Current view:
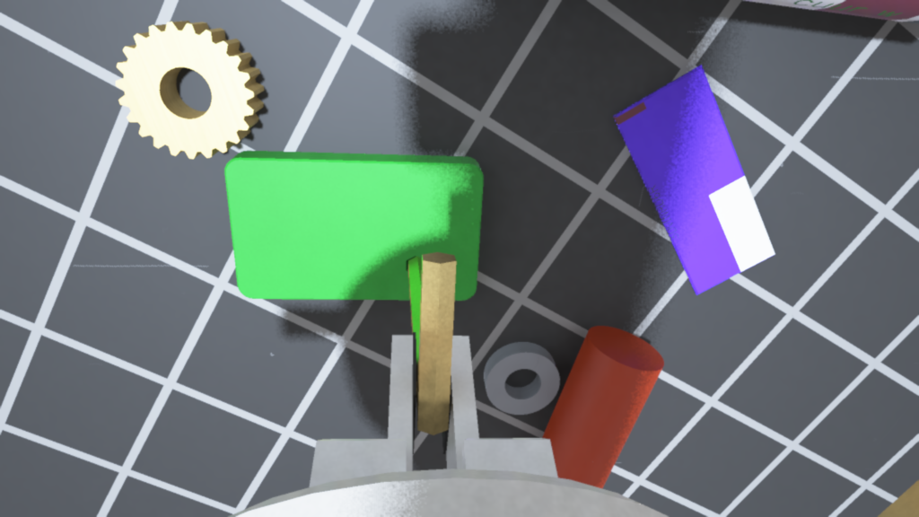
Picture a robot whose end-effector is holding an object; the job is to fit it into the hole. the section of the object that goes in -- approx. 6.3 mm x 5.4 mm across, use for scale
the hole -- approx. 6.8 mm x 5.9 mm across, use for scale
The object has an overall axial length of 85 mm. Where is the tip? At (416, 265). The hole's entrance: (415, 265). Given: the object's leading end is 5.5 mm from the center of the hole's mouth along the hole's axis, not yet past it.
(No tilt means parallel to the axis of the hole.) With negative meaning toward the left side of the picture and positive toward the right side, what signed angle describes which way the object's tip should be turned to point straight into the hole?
+1.7°
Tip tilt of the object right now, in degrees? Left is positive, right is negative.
+1.7°
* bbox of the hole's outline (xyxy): [406, 256, 424, 274]
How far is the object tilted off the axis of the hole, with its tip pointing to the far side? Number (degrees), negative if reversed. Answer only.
5.5
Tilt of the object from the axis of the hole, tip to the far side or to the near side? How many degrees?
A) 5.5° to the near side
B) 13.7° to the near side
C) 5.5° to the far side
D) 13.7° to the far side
C
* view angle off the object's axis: 18.6°
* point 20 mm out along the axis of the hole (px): (415, 293)
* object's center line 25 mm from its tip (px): (420, 294)
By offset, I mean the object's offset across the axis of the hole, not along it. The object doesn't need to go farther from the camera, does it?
Yes, it does.
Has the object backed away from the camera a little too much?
No
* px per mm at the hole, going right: 3.1
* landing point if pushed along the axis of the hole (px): (416, 258)
